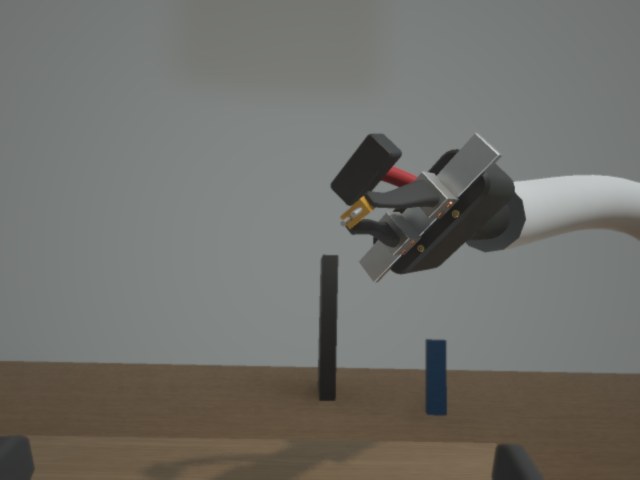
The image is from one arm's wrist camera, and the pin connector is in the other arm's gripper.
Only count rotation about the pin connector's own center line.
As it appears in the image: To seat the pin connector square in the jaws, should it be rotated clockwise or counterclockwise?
counterclockwise

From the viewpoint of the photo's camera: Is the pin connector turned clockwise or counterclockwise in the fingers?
clockwise
